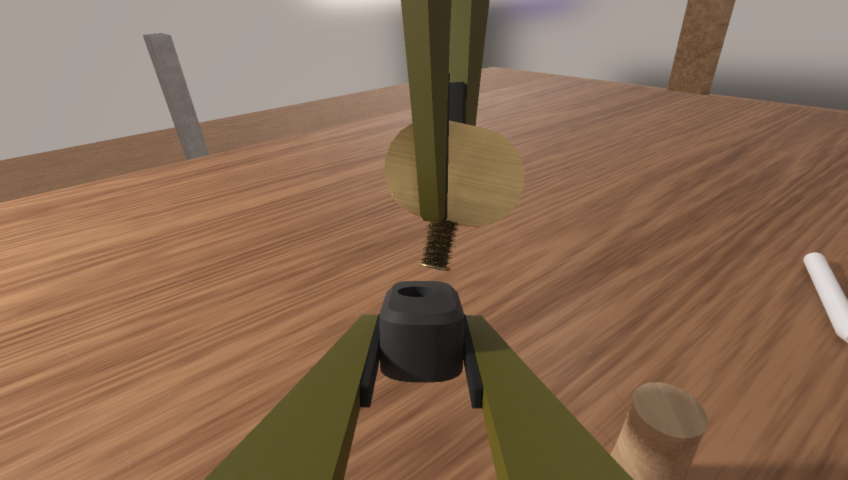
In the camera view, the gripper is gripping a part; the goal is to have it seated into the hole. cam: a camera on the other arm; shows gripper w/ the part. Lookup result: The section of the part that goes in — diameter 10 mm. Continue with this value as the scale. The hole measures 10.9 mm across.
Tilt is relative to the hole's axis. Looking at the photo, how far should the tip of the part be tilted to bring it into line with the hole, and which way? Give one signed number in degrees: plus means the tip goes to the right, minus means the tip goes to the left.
11°
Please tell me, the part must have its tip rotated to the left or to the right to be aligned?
To the right.
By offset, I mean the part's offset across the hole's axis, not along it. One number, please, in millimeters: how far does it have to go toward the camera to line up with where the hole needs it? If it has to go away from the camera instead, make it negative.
+4.6 mm
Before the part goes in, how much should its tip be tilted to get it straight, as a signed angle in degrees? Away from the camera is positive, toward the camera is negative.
+10°
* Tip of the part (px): [434, 268]
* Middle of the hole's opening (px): [417, 291]
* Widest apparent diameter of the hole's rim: 39 px
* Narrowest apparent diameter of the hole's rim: 11 px
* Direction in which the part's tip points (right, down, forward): [-0.21, 0.98, -0.01]
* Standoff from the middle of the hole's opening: 5.7 mm
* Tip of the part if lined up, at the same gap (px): [417, 271]
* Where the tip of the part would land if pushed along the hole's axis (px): [433, 287]
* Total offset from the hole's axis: 6.6 mm
